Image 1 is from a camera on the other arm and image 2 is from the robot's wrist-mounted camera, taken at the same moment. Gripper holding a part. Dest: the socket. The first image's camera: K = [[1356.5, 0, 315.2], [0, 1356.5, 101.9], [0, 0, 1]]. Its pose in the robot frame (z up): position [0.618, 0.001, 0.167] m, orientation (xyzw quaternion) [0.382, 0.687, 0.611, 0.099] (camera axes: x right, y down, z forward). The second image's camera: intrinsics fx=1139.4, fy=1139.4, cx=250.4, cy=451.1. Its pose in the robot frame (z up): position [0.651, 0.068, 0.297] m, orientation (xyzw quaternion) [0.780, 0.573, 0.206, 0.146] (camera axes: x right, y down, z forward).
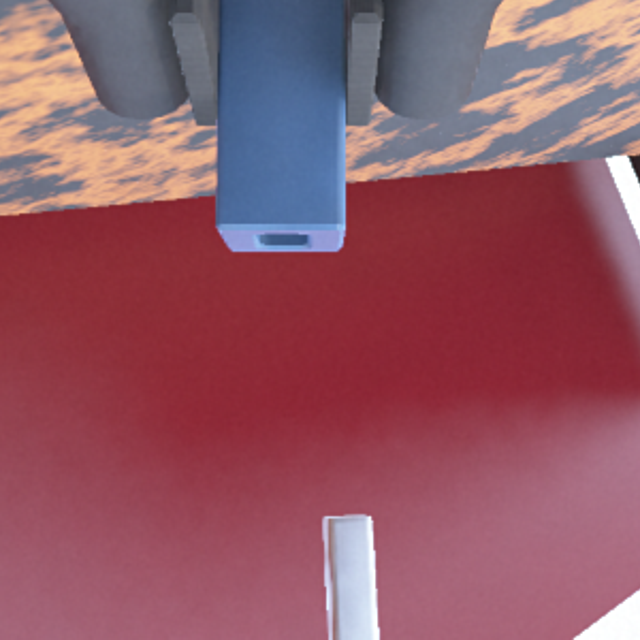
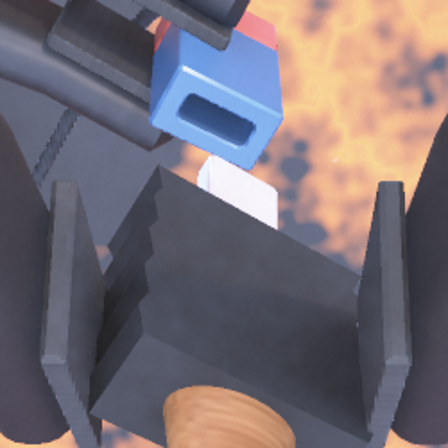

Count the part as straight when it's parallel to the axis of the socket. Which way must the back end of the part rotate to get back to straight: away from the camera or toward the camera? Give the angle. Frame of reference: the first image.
Away from the camera, 4°

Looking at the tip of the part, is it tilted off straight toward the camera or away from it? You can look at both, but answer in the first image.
Away

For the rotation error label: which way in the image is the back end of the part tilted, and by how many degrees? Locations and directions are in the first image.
Right, 3°

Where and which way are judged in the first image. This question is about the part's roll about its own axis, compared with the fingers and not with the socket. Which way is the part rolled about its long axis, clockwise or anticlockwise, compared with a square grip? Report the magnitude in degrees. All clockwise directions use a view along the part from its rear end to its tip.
Clockwise, 32°

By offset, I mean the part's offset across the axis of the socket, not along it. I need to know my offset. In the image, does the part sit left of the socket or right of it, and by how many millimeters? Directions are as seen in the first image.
Right of it, 4.7 mm

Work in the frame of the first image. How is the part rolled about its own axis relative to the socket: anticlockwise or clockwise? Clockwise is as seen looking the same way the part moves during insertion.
Clockwise

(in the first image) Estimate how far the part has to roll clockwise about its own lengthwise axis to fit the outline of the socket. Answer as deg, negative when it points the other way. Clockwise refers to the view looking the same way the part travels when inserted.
-3

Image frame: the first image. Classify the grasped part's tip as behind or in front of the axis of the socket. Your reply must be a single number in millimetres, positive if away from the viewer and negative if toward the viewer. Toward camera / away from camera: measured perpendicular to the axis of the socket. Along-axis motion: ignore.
+0.2

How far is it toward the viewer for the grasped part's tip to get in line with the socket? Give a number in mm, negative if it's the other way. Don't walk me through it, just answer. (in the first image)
+0.2
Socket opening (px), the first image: (282, 241)
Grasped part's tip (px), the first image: (346, 516)
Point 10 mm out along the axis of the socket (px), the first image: (282, 377)
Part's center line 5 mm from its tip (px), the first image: (350, 589)
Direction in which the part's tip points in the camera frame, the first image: [-0.05, -0.96, 0.27]
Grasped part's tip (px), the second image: (238, 181)
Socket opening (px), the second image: (216, 121)
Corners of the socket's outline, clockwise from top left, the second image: (189, 92), (256, 125), (242, 149), (175, 117)
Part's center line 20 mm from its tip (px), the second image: (234, 281)
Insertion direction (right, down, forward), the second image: [-0.03, -0.72, 0.69]
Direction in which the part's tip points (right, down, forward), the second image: [0.01, -0.67, 0.74]
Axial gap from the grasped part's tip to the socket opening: 19.9 mm
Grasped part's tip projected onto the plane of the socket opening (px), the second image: (235, 92)
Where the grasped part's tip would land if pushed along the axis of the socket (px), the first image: (345, 242)

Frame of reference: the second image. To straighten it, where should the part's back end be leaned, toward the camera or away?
It should be leaned away from the camera.
